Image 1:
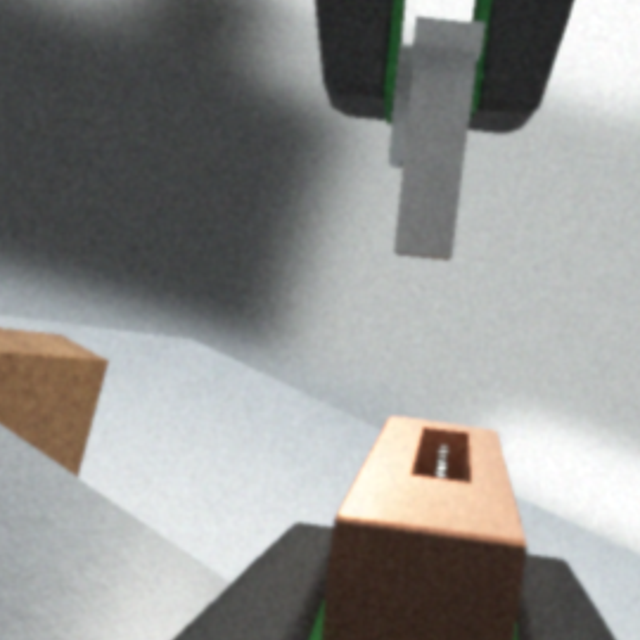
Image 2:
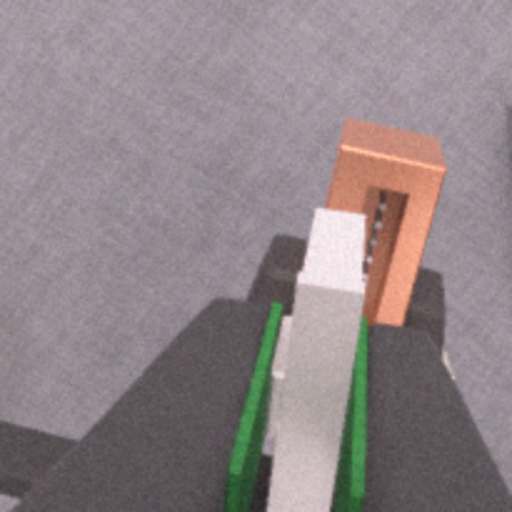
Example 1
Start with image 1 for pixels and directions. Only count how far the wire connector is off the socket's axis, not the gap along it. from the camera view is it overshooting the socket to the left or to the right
to the left
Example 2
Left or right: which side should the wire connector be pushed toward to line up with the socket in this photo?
right
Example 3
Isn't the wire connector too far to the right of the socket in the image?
No
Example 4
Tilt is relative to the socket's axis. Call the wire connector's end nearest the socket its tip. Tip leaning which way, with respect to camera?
Away from the camera.
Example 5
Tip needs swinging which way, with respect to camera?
Toward the camera.
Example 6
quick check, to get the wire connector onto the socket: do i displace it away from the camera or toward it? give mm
toward the camera, 3 mm
